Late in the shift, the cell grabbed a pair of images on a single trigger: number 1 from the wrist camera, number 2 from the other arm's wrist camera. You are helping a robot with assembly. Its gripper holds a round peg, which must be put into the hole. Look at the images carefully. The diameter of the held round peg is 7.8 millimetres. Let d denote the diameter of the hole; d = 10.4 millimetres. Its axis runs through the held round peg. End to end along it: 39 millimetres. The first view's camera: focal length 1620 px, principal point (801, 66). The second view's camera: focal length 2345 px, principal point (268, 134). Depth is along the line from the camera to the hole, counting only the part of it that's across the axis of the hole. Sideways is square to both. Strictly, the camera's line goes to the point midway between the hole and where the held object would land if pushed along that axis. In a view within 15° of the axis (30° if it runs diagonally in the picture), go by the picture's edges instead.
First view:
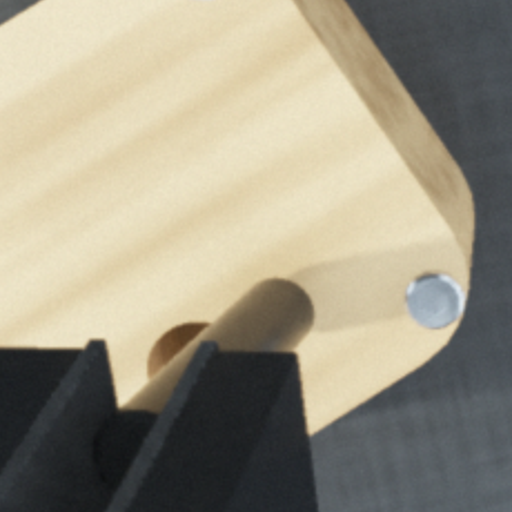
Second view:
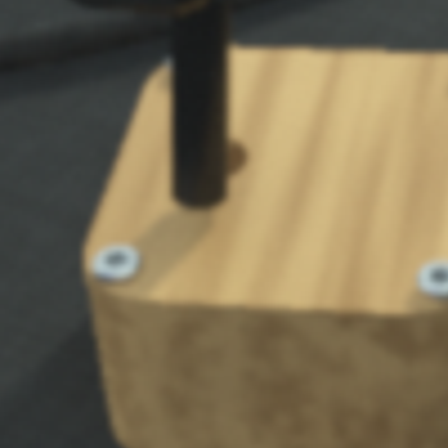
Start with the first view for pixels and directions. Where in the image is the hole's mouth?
(198, 368)
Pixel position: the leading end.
(279, 311)
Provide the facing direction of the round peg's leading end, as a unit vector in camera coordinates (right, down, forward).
[-0.02, -0.16, 0.99]
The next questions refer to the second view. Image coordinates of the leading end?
(199, 198)
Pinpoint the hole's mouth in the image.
(210, 159)
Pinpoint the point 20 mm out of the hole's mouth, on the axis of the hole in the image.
(195, 37)
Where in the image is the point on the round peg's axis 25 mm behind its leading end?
(201, 30)
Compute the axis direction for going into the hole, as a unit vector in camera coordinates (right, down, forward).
[0.09, 0.80, 0.59]
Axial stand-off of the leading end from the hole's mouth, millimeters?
2 mm
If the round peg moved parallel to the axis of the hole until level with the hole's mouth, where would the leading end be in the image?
(200, 208)
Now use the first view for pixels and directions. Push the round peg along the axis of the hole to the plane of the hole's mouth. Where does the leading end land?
(281, 306)
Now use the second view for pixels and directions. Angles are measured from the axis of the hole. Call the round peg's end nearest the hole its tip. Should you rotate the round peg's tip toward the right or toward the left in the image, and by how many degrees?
Toward the right, 6.9°
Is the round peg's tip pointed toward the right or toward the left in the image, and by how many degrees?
Toward the left, 6.9°
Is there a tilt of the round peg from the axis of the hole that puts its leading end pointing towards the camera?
Yes
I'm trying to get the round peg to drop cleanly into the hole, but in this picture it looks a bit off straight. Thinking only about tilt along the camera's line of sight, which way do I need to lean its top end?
Toward the camera
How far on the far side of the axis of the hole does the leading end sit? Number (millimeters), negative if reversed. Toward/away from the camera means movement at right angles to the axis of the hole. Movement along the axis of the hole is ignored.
-11
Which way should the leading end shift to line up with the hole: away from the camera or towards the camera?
Away
